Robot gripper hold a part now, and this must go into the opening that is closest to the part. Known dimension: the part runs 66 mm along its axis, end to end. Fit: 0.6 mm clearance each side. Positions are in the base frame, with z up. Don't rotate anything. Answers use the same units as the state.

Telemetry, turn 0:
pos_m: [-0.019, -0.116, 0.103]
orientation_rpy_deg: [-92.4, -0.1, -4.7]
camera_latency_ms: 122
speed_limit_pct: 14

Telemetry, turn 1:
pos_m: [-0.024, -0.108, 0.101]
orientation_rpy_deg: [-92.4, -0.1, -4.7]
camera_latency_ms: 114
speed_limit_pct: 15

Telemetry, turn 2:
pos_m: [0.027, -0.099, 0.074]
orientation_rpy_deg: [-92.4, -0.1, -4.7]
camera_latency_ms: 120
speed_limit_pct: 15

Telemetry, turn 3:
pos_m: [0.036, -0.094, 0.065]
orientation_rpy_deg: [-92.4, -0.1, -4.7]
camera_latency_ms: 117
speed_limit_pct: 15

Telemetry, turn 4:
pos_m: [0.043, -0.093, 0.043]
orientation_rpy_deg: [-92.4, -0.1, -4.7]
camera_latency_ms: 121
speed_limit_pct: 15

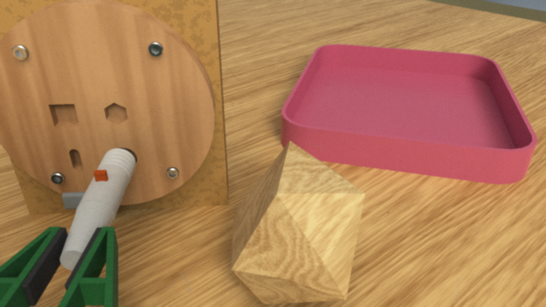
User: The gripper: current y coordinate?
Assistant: -0.093 m
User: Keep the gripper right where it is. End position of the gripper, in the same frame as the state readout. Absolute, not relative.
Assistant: [0.043, -0.093, 0.043]
